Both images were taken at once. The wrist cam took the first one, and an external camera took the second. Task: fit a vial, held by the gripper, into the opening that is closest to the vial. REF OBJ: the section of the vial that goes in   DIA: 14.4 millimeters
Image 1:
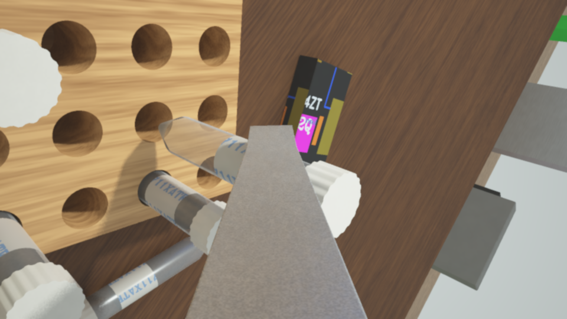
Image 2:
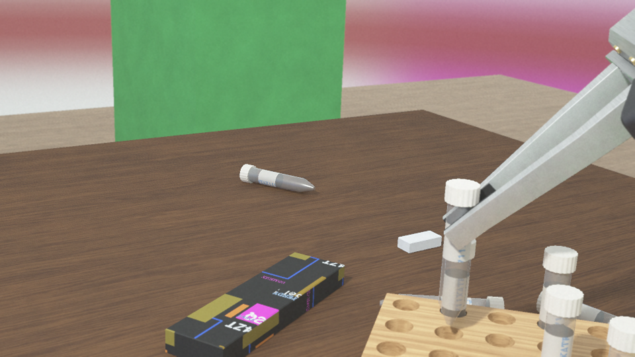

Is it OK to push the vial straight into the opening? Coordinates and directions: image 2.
Yes. It's lined up and straight, so guide it straight in.
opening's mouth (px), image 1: (154, 122)
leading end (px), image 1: (162, 127)
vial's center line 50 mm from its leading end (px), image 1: (253, 167)
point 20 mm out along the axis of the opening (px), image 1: (184, 136)
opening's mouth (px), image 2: (448, 332)
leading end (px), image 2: (449, 323)
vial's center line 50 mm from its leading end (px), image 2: (457, 240)
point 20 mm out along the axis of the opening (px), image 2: (452, 300)
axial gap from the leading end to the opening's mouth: 5 mm
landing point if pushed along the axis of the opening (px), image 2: (448, 332)
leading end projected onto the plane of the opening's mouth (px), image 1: (154, 123)
